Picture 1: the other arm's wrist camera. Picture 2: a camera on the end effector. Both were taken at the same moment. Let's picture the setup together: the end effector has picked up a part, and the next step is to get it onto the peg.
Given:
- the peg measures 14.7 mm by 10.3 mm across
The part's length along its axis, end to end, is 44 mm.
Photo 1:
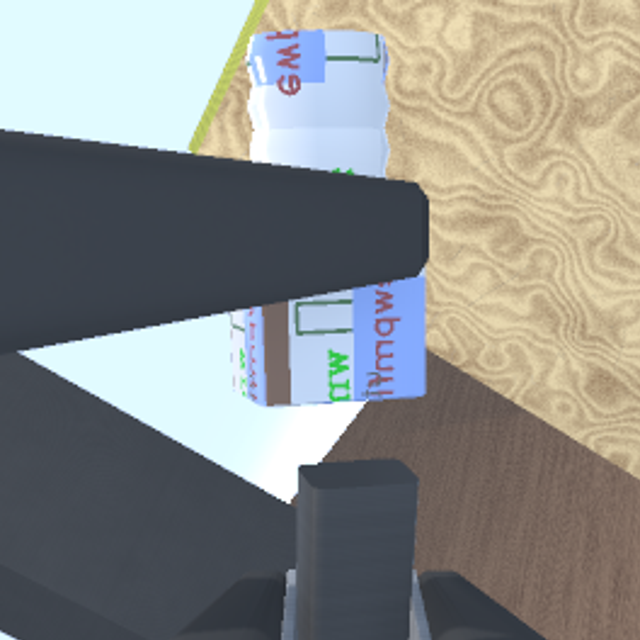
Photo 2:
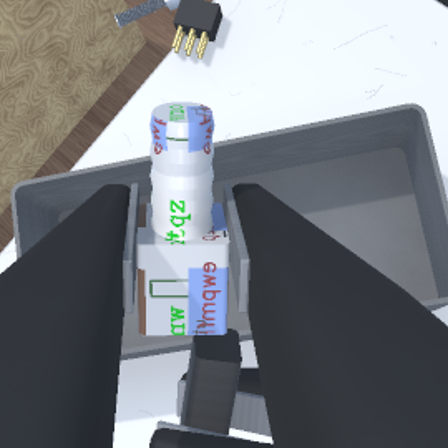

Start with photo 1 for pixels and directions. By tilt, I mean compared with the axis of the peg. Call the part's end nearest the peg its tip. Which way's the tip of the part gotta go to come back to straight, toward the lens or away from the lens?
Away
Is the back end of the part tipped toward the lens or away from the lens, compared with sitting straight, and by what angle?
Away from the lens, 7°
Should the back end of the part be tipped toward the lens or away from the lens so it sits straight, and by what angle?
Toward the lens, 7°
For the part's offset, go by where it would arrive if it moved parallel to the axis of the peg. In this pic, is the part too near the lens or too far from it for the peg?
Too far
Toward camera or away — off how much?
8 mm away from the camera.
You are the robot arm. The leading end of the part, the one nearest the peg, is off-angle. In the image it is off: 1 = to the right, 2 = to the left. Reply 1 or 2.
1
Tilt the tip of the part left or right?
Left
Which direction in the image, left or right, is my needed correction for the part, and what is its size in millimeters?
Right, 4 mm
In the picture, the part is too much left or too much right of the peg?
Too much left
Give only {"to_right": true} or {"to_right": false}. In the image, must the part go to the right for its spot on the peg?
{"to_right": true}
